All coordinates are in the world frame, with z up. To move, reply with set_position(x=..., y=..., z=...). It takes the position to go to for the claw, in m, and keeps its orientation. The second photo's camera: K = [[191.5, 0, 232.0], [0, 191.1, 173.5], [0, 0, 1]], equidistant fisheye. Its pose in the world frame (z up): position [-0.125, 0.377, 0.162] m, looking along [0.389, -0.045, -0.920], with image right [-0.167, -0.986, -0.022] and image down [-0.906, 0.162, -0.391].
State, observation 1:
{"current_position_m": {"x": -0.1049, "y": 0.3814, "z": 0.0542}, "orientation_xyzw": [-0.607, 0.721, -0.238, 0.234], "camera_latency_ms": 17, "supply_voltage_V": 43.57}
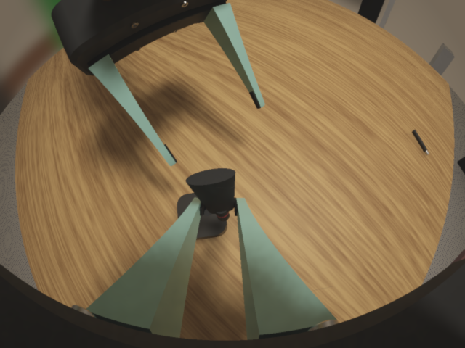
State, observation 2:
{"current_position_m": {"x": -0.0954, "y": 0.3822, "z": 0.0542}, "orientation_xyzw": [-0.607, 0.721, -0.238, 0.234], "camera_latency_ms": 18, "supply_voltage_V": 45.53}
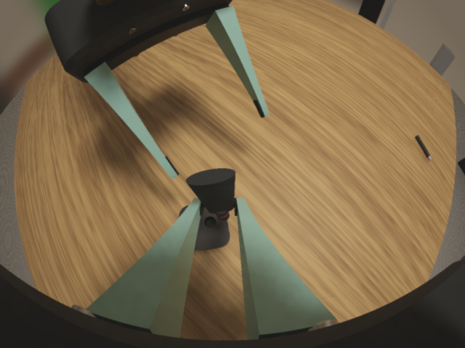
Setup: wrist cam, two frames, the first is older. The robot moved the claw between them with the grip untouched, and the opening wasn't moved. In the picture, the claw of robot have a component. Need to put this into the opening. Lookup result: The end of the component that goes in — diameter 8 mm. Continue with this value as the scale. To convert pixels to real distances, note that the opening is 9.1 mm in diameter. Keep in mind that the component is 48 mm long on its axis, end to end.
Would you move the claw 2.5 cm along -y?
set_position(x=-0.0954, y=0.3572, z=0.0542)
